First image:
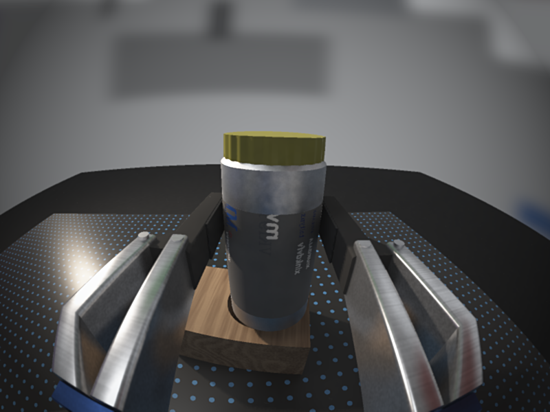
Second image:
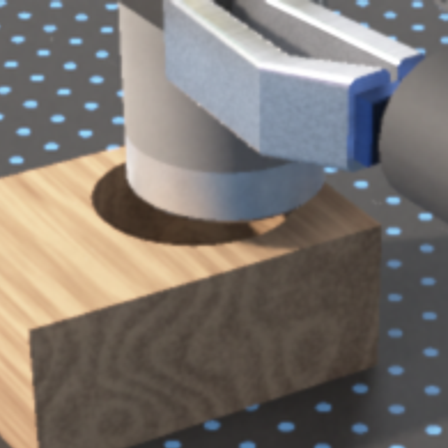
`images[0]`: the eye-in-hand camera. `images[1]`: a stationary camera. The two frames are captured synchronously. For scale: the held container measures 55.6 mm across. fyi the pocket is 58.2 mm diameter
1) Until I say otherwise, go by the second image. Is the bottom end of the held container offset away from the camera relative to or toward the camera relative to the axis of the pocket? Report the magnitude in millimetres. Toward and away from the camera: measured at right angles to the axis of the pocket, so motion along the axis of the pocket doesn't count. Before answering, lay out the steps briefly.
The second image: lower end at (226, 178), pocket at (193, 196)
The first image: lower end at (269, 303), pocket at (263, 301)
Let g be the gap along the axis, d the offset away from the second image's camera, and s the offset to the right in the second image
s ≈ 9.4 mm
In the second image it looks 4.7 mm out along the axis: 0.88 g + 0.47 d = 4.7
In the first image it looks 4.5 mm across the axis (right is positive): 0.61 d + 0.79 s = 4.5
Solving: g = 7.9 mm, d = -4.8 mm
Answer: Toward, 4.8 mm
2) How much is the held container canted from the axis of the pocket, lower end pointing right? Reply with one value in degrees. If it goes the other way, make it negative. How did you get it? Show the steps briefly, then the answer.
Lower end at (226, 178)
10 mm back along its center line: (226, 146)
If it were straight, that would be at (226, 146)
The difference has a component of 0.0 px right
At about 3.6 px/mm, that's 0.0 / 3.6 = 0.0 mm
Its upper end leans asin(0.0 / 10) = 0° that way
Answer: 0
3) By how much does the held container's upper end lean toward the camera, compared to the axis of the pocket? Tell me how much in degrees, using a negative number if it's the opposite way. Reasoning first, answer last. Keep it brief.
Lower end at (226, 178)
10 mm back along its center line: (226, 146)
If it were straight, that would be at (226, 146)
The difference has a component of 0.0 px away from the camera
At about 1.65 px/mm, that's 0.0 / 1.65 = 0.0 mm
Its upper end leans asin(0.0 / 10) = 0° that way
Answer: 0
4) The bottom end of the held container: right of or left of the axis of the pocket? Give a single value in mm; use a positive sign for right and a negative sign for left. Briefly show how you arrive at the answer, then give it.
Lower end at (226, 178), pocket at (193, 196)
Gap along the axis ≈ 7.9 mm
Pushed straight in, it lands at (227, 204)
Its miss has a component of 33.2 px right
Scale that way ≈ 3.53 px/mm
Offset = 33.2 / 3.53 = 9.4 mm
Answer: 9.4
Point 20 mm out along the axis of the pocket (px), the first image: (263, 283)
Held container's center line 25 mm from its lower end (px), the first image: (270, 279)
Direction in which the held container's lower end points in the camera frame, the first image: [-0.03, 0.93, 0.37]
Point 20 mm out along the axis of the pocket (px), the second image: (191, 131)
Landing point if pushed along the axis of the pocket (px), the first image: (269, 310)
